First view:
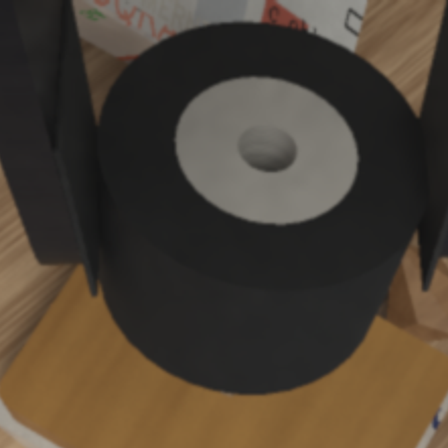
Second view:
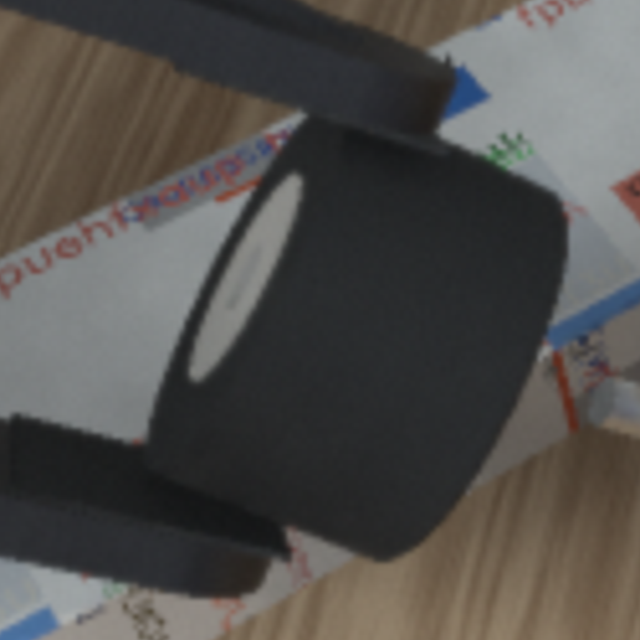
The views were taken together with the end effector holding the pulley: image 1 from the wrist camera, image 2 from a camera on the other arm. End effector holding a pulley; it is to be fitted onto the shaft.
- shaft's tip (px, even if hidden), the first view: (237, 299)
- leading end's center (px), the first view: (240, 273)
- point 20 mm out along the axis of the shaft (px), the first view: (243, 227)
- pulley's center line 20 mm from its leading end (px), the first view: (265, 155)
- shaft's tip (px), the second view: (602, 401)
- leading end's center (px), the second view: (471, 376)
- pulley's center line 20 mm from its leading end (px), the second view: (257, 281)
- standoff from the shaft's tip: 14.3 mm
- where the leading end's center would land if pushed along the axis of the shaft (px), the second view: (613, 415)
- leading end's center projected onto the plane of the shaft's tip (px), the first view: (236, 320)
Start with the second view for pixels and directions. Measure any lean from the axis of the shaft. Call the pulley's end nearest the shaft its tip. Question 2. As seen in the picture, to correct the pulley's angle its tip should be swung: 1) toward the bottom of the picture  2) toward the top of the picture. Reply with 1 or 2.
2
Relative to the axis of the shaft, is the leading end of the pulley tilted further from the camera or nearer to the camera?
nearer
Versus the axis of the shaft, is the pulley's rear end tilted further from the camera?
yes
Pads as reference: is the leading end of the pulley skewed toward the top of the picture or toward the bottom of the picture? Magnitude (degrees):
down, 8°
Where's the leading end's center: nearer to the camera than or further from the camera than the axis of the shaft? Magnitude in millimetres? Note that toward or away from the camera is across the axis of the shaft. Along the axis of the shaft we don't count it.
nearer, 2.9 mm
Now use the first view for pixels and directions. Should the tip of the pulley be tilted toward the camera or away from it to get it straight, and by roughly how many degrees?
Away from the camera, 11°
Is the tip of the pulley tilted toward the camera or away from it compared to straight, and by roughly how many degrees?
Toward the camera, 11°
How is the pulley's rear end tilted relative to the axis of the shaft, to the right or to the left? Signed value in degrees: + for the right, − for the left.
5
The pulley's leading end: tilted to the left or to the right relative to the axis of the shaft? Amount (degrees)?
left, 5°
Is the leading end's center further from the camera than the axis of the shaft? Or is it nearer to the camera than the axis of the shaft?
nearer
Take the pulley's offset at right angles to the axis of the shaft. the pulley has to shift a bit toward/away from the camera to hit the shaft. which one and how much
away, 3.1 mm
